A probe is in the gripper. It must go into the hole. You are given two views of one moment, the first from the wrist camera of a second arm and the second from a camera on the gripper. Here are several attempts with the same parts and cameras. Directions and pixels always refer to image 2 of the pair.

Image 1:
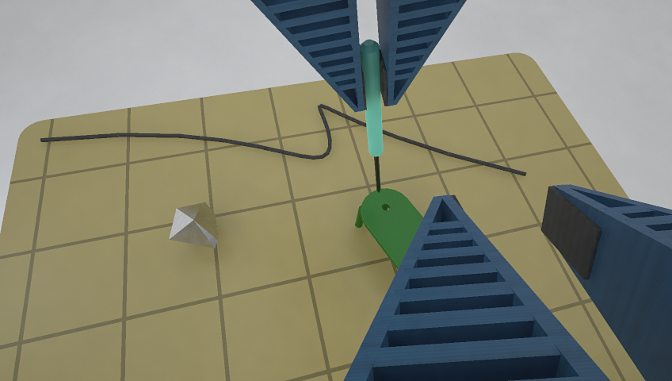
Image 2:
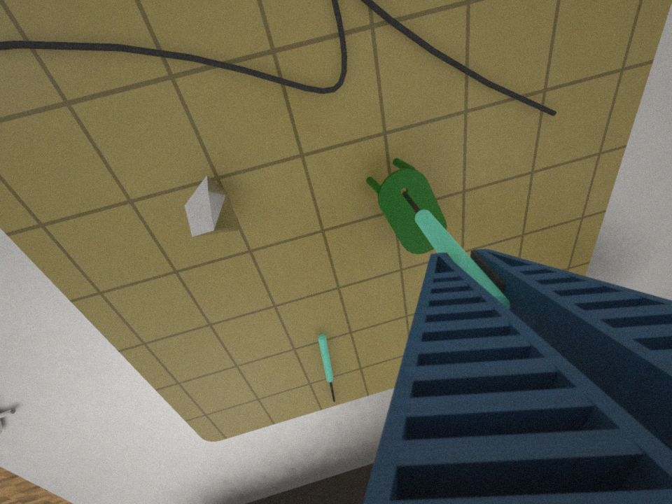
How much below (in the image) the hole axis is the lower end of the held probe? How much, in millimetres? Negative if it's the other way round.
-3.7

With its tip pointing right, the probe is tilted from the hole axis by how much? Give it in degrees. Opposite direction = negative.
10.2

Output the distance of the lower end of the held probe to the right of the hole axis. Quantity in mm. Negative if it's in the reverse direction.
-6.0
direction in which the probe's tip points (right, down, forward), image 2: [0.01, -0.46, 0.89]

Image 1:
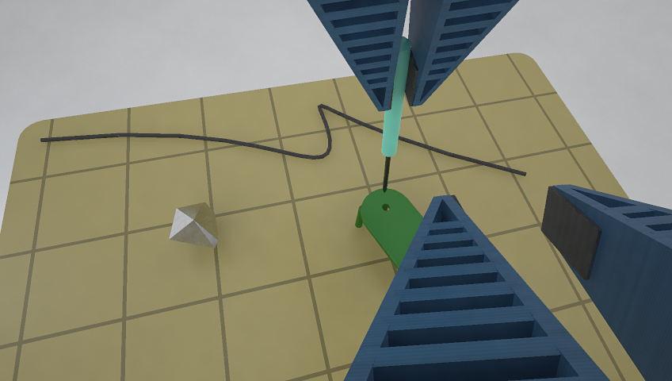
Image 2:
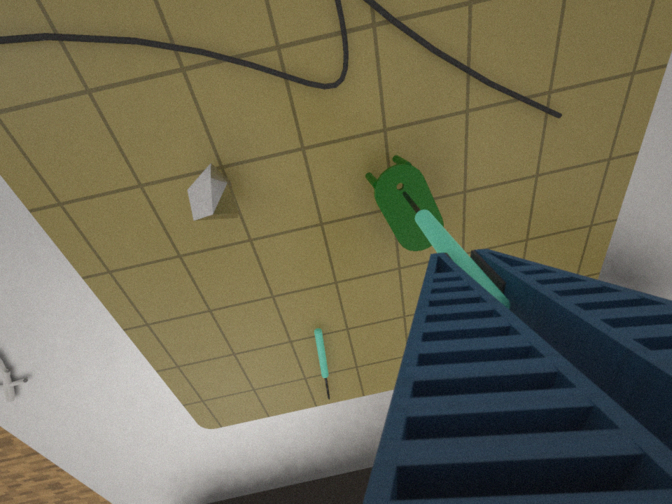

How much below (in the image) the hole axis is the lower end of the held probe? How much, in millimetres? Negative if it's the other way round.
-1.5

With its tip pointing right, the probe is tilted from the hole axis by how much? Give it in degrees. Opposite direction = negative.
6.0

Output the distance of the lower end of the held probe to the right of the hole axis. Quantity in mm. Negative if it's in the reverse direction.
-3.6
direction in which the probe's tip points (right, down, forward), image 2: [0.01, -0.46, 0.89]
